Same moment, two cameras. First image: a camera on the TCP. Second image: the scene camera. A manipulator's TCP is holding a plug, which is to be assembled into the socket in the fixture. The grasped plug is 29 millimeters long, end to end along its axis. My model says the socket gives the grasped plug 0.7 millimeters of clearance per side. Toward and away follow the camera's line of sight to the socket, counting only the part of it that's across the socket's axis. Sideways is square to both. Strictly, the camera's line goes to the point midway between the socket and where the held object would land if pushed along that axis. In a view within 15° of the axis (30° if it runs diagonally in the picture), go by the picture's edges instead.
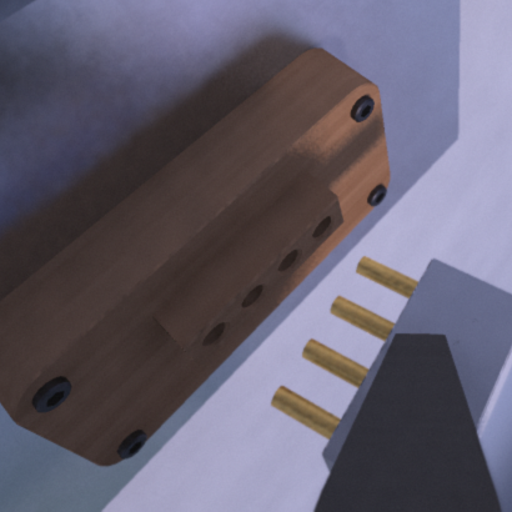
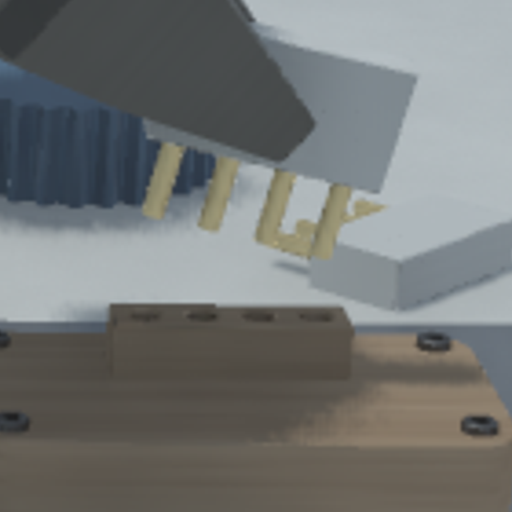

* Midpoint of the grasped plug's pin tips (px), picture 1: [321, 325]
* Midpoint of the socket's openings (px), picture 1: [272, 279]
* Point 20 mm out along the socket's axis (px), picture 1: [359, 359]
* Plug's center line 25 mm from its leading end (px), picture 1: [463, 400]
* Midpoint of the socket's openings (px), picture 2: [230, 314]
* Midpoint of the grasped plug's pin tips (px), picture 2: [235, 235]
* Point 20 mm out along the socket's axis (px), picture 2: [240, 180]
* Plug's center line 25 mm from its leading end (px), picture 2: [288, 65]
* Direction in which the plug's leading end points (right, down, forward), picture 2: [-0.21, 0.90, 0.37]
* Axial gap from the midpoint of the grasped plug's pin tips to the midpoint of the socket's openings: 11.9 mm
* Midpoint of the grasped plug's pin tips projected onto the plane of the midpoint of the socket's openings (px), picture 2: [229, 314]
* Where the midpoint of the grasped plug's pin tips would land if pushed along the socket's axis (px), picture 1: [272, 279]
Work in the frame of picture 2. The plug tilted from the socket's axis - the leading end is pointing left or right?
Left
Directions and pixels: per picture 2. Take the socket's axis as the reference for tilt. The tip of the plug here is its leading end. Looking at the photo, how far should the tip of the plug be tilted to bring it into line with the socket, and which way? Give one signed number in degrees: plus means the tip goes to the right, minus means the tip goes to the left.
12.3°
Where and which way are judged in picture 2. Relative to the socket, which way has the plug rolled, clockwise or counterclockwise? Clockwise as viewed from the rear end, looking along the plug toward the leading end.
Clockwise
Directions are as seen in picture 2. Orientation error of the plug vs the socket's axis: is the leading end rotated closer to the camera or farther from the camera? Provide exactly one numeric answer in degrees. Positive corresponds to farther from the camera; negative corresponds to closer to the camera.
-4.5
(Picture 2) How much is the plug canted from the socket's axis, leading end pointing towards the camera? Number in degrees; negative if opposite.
4.5
